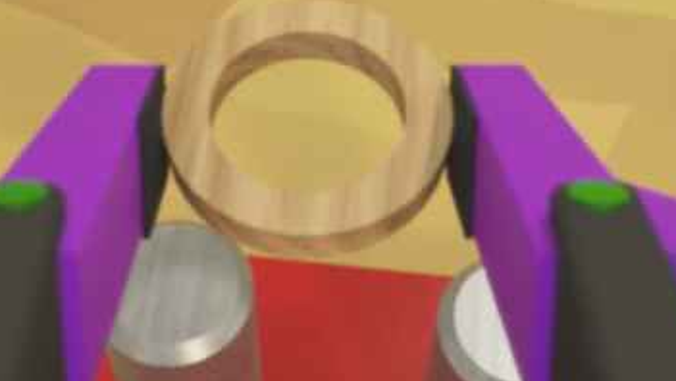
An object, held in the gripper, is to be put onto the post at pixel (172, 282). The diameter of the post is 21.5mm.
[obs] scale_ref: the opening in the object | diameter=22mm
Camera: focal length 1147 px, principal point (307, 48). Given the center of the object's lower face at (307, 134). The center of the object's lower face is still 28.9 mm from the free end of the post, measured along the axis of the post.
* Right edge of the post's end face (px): (237, 275)
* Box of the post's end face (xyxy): [106, 224, 238, 344]
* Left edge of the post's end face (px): (105, 289)
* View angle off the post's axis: 28 deg
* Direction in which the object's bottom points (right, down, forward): [0.00, 0.63, 0.78]
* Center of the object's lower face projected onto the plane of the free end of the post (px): (307, 256)
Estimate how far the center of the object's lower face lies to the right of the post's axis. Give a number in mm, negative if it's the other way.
18.2
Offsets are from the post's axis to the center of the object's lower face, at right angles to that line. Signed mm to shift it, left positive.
18.2 mm
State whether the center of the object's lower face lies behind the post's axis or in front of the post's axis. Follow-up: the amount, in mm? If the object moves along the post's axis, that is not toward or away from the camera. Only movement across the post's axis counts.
1.6 mm behind
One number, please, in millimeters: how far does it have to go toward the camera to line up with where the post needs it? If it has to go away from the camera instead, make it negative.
+1.6 mm
